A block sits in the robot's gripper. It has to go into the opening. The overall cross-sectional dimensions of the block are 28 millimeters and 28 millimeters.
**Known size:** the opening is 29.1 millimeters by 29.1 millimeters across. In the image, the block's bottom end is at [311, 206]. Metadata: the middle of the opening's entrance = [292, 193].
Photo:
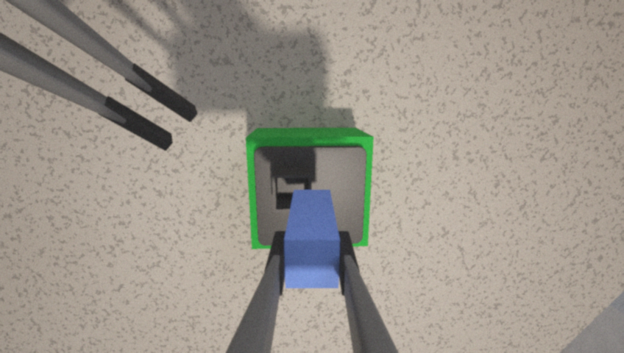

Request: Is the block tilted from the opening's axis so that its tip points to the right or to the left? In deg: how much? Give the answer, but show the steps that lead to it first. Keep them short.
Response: Tip at [311, 206]
50 mm back along its center line: [311, 234]
If it were straight, that would be at [316, 234]
The difference has a component of 4.1 px to the left
At about 1.59 px/mm, that's 4.1 / 1.59 = 2.6 mm
Its back end leans asin(2.6 / 50) = 3° that way, so its tip points to the right
=> 3 degrees right
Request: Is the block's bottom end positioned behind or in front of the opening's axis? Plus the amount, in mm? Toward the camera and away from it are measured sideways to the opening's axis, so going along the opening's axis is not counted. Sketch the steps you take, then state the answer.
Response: Tip at [311, 206], opening at [292, 193]
Gap along the axis ≈ 31.7 mm
Pushed straight in, it lands at [310, 194]
Its miss has a component of 1.3 px away from the viewer
Scale that way ≈ 1.07 px/mm
Offset = 1.3 / 1.07 = 1.2 mm
=> 1.2 mm behind
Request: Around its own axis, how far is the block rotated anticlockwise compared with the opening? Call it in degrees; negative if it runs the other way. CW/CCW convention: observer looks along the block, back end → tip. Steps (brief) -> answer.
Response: Across its tip, its midline runs from [294, 206] to [329, 206]
Matched to the opening, that would run from [294, 206] to [329, 206]
So it's rolled about 0°
=> 0
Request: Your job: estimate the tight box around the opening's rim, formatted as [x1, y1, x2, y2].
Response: [275, 177, 308, 209]
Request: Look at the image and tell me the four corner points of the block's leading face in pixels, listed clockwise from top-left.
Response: [293, 189], [330, 189], [329, 223], [294, 223]
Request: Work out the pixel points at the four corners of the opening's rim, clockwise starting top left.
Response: [275, 178], [308, 177], [308, 208], [276, 209]
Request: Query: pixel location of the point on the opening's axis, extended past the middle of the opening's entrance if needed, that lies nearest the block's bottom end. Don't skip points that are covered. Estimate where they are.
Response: [291, 206]
